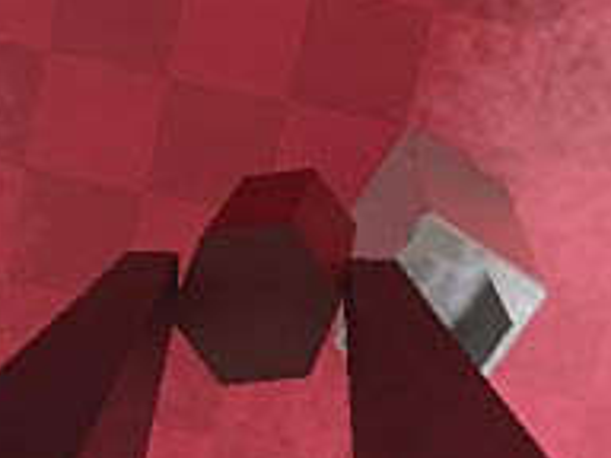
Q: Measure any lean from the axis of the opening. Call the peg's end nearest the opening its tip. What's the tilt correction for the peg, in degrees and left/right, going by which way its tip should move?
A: 2° left

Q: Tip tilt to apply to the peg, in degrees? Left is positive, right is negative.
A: +2°

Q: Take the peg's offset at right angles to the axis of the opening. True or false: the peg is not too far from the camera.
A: True

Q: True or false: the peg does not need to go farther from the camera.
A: False

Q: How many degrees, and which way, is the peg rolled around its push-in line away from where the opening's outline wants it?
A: 10° counterclockwise.

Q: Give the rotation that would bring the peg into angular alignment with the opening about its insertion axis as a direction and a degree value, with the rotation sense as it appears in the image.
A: clockwise 10 deg

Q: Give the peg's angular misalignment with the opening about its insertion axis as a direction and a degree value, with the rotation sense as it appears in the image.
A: anticlockwise 10 deg

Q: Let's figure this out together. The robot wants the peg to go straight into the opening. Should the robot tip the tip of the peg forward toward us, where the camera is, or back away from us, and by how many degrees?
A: Forward toward us, 7 degrees.

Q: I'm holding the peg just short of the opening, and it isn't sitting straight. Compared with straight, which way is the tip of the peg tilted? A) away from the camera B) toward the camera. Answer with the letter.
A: A

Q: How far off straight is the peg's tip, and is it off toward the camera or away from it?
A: 7°, away from the camera

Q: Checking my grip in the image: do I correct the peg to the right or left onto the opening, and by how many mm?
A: Right, 13.5 mm

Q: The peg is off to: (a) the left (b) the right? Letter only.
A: a
